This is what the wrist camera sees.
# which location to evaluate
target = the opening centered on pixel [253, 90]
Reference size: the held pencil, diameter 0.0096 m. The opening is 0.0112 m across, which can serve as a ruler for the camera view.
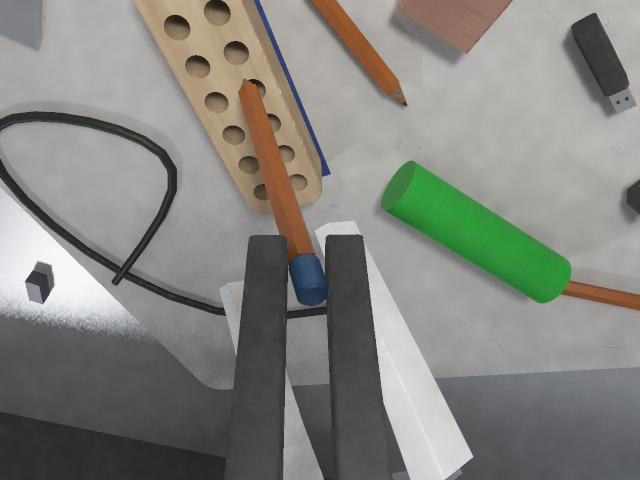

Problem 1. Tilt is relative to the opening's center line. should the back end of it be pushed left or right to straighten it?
left
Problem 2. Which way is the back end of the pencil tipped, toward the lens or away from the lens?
Toward the lens
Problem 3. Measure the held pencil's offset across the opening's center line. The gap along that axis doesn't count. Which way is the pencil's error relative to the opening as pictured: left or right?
Left
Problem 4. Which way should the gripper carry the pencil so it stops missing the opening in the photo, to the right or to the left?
It should carry it to the right.
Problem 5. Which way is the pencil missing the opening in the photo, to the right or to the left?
It's missing it to the left.
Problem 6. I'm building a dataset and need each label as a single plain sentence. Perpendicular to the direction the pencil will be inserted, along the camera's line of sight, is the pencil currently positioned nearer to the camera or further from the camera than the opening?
It is positioned nearer to the camera.
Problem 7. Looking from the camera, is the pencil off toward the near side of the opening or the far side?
Near side
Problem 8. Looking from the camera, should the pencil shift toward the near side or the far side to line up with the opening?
Far side
